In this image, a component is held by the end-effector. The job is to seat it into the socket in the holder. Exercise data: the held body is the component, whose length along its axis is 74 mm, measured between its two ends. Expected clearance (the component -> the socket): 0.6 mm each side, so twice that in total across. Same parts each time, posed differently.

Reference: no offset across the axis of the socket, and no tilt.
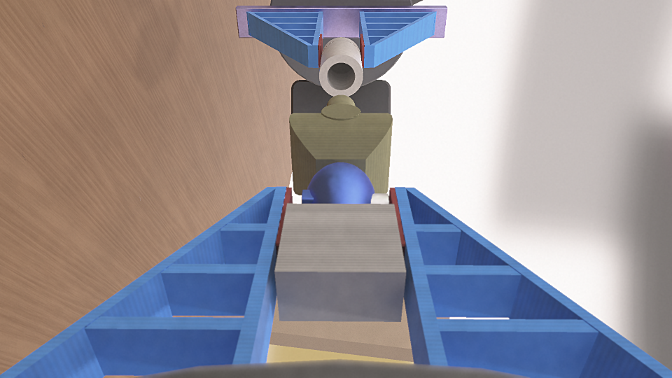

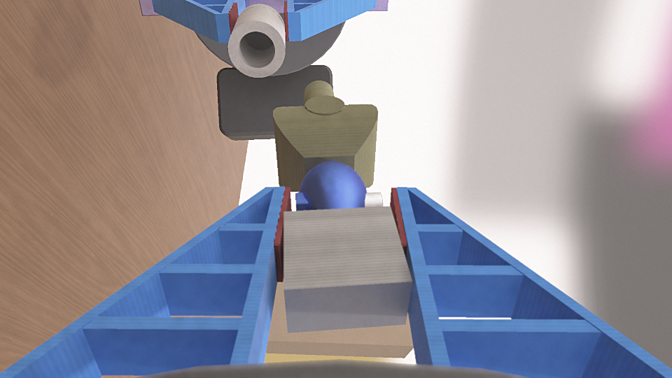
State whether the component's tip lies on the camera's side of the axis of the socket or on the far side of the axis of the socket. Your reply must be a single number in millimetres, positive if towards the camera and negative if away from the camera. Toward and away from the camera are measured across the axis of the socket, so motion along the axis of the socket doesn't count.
-12
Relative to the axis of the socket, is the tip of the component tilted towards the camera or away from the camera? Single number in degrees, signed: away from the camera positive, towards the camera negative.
-5.1
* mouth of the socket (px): x=256, y=50
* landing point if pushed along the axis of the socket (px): x=318, y=93
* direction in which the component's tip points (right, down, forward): [-0.09, -0.60, 0.80]

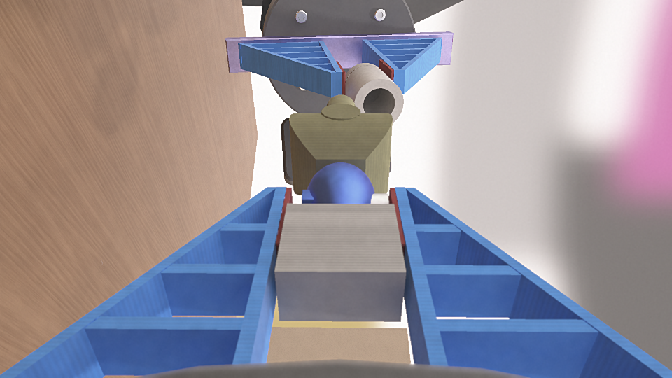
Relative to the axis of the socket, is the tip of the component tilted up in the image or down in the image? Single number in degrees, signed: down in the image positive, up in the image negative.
-5.2
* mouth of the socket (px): x=379, y=104
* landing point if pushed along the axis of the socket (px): x=339, y=105
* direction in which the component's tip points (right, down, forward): [0.01, -0.52, 0.85]
